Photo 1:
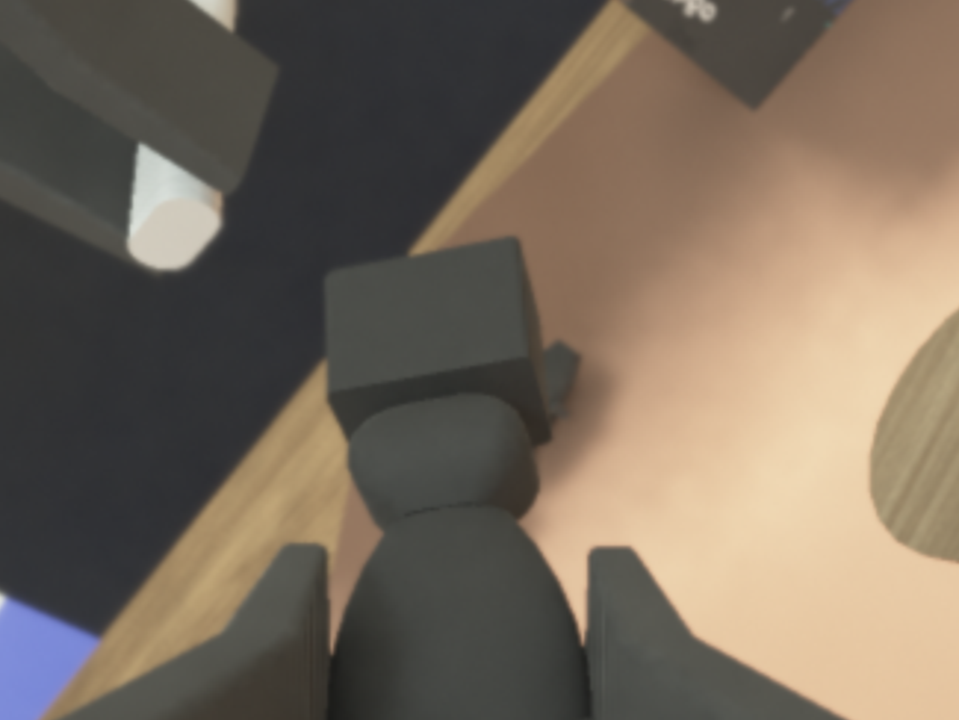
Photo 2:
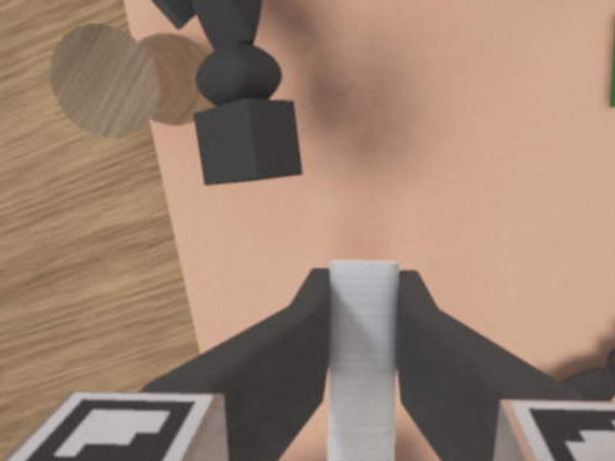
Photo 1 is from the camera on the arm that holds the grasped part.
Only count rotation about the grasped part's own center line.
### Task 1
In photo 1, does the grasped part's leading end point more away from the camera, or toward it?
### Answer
Away

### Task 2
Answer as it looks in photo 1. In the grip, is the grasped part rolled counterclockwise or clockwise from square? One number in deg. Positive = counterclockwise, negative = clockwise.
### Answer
+13

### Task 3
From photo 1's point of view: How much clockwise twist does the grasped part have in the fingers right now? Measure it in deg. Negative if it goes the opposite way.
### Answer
-13

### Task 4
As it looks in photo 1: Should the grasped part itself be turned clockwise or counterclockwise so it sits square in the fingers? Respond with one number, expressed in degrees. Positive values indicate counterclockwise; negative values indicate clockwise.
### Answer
-13
